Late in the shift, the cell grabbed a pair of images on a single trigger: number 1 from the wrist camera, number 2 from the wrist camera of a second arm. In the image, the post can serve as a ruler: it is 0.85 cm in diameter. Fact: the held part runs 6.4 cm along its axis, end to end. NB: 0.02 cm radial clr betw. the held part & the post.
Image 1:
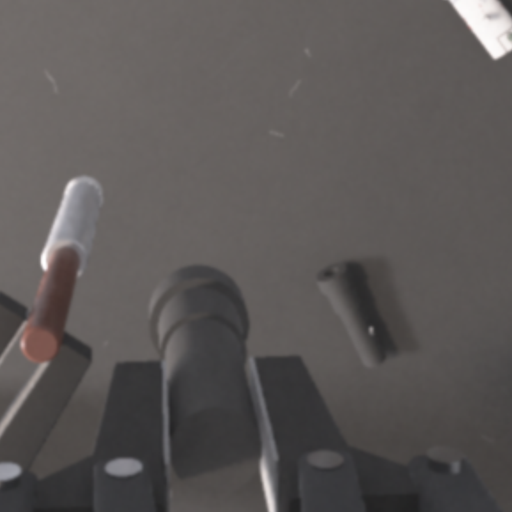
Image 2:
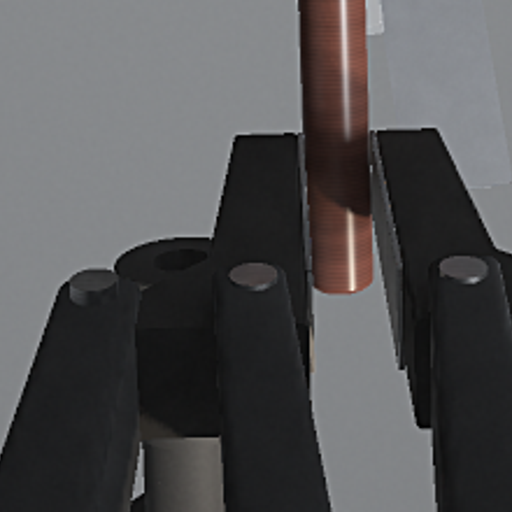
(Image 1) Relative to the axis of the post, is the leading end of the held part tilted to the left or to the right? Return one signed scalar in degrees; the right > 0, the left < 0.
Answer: 0

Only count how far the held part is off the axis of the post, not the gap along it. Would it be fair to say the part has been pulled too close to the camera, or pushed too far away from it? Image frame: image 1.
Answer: pulled
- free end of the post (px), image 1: [40, 345]
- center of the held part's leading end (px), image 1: [197, 310]
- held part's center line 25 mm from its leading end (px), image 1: [203, 355]
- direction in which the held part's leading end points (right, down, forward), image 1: [-0.03, -0.21, 0.98]
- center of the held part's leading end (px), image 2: [182, 260]
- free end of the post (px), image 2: [340, 284]
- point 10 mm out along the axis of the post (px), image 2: [342, 360]
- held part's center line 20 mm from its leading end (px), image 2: [187, 391]
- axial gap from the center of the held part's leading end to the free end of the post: 6.1 mm
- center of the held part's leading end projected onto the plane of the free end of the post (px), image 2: [180, 219]
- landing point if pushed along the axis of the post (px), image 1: [196, 301]
